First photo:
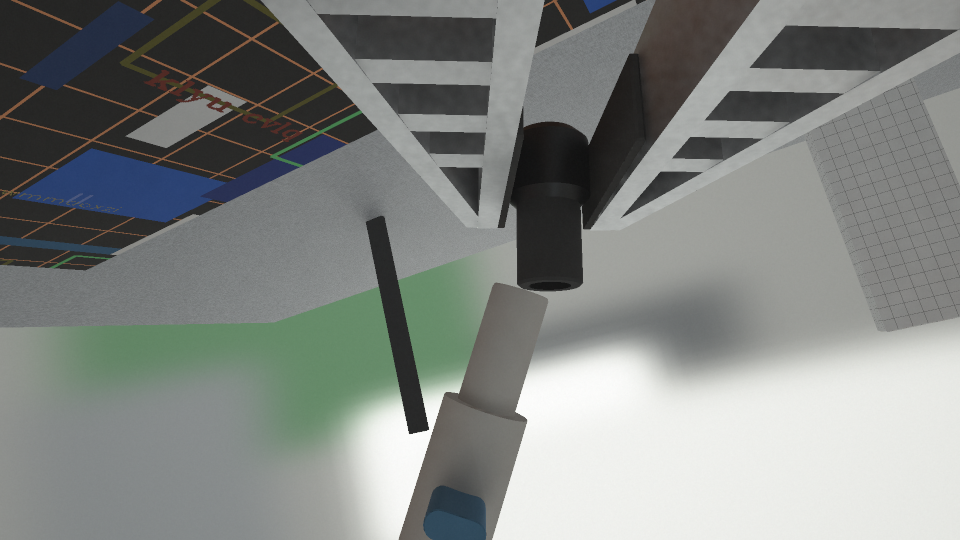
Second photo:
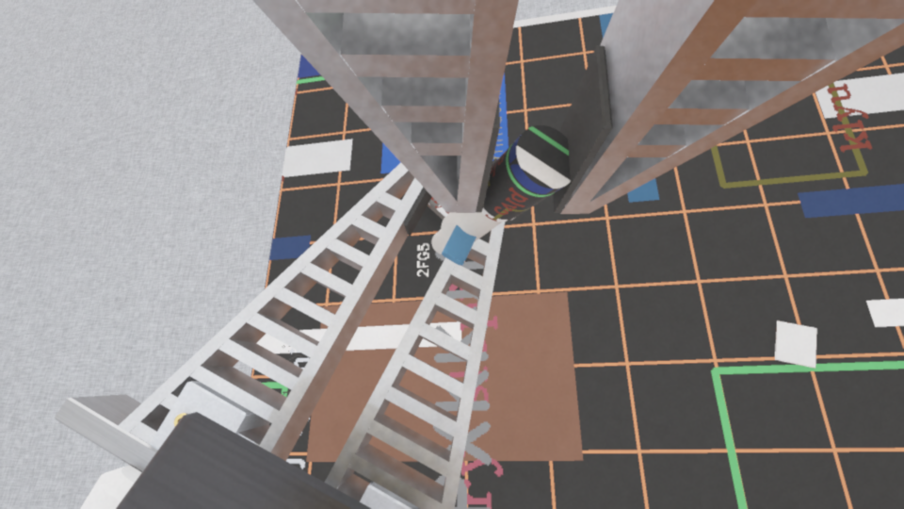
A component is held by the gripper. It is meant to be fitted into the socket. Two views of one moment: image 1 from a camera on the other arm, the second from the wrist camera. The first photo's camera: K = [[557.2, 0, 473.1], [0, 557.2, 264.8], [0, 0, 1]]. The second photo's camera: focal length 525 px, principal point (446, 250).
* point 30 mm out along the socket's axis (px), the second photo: (476, 74)
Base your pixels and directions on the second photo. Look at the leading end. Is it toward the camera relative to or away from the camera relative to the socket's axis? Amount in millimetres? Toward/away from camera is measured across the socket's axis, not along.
toward, 29.2 mm
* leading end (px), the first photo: (521, 291)
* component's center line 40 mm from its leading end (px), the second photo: (519, 179)
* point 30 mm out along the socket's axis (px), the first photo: (554, 503)
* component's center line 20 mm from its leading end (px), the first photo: (457, 500)
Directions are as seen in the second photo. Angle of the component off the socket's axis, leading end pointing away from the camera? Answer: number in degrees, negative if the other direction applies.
0.0
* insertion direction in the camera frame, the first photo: [0.01, -0.97, 0.23]
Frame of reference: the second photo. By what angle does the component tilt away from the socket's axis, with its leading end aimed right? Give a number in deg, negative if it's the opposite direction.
-18.3
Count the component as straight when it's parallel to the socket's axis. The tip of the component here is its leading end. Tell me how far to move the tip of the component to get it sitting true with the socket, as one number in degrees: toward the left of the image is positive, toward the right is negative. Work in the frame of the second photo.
-18.3°
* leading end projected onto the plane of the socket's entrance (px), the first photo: (520, 228)
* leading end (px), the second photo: (442, 243)
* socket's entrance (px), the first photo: (549, 285)
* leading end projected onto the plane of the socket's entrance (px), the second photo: (442, 251)
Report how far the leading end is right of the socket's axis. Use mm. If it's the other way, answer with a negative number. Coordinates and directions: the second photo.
-4.7
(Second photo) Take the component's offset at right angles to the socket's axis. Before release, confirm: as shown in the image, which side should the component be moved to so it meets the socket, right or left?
Right
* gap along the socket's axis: 6.2 mm
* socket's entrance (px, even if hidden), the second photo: (468, 144)
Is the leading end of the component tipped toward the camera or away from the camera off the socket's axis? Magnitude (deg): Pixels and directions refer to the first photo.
toward, 5.1°
